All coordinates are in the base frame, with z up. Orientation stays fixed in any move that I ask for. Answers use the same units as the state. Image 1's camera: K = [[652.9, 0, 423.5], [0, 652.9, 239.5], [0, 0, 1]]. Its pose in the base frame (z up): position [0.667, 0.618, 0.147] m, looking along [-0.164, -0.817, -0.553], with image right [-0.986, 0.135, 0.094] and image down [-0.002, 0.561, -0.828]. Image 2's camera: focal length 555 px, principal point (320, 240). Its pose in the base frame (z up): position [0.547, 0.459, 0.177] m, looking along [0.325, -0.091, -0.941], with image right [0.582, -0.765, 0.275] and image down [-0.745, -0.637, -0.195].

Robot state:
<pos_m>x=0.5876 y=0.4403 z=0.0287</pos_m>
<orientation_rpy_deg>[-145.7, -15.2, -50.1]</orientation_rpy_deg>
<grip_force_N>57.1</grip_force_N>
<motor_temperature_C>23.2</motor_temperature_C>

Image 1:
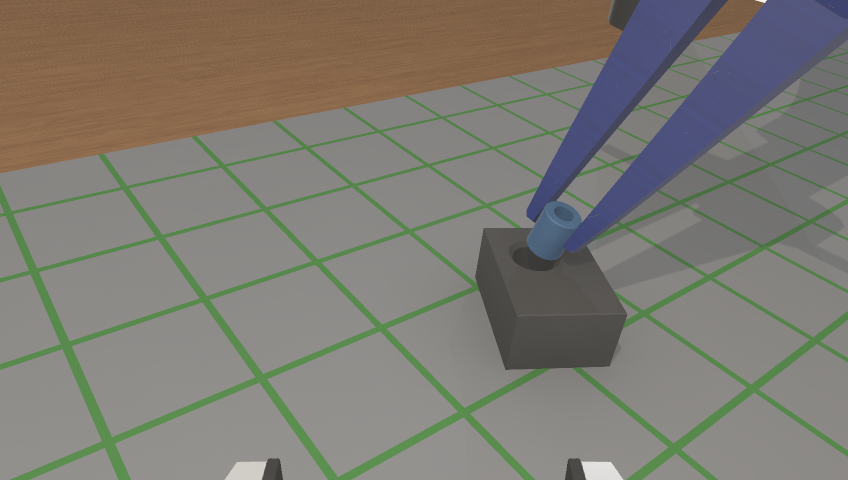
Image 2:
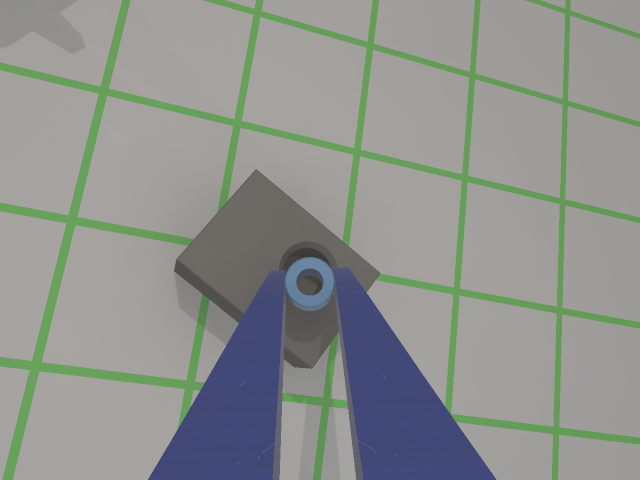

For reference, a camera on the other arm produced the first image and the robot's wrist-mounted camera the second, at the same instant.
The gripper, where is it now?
x=0.5876 y=0.4403 z=0.0287
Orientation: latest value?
[-145.7, -15.2, -50.1]
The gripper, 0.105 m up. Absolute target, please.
x=0.5876 y=0.4403 z=0.1337
